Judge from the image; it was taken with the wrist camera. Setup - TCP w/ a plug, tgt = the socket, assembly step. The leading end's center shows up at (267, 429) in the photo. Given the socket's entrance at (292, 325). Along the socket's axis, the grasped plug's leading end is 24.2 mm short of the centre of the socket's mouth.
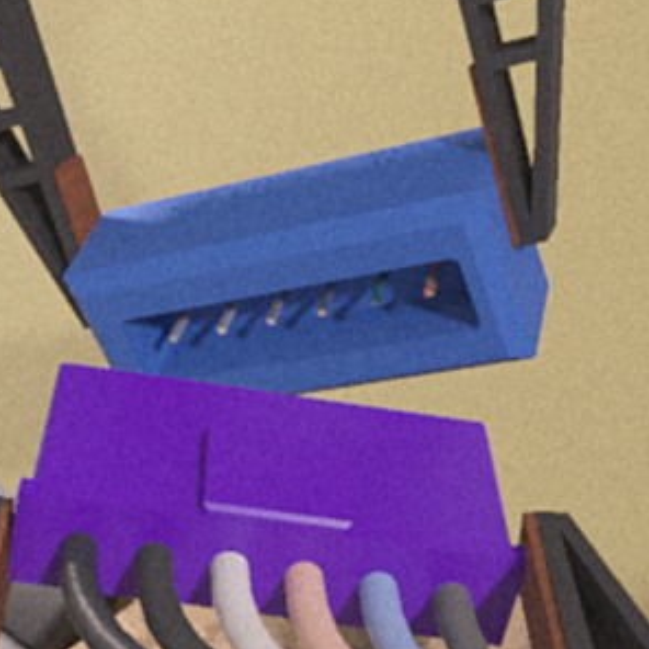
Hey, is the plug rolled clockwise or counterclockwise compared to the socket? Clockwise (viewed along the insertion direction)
Clockwise
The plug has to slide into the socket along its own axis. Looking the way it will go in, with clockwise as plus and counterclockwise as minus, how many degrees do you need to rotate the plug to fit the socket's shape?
-30°
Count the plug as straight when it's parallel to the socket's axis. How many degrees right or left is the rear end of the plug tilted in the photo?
11° right.
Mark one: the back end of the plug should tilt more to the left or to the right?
left
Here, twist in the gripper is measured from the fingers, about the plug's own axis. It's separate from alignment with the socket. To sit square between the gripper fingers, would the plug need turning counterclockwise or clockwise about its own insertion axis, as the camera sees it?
Counterclockwise
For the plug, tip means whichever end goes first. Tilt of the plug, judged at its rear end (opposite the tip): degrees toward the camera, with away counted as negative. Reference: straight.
10°
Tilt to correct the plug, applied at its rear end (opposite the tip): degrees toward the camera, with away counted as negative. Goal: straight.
-10°
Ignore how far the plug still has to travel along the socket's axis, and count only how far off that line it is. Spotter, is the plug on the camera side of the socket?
Yes
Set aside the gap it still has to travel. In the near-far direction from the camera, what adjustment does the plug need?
Move it farther from the camera.
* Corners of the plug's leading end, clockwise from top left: (59, 359), (487, 420), (465, 495), (50, 437)
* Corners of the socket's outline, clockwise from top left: (116, 321), (457, 257), (482, 328), (148, 385)
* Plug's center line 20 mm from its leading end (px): (266, 568)
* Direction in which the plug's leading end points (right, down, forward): [0.02, -0.52, 0.85]
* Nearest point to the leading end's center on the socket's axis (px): (233, 471)
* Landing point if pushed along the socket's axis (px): (324, 284)
